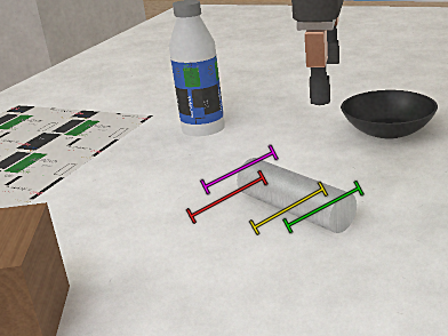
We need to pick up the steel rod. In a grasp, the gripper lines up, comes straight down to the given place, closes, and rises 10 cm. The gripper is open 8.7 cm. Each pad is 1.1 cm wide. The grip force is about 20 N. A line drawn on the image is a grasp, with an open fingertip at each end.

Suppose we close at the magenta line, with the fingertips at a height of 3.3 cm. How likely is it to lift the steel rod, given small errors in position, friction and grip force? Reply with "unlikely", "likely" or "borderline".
unlikely
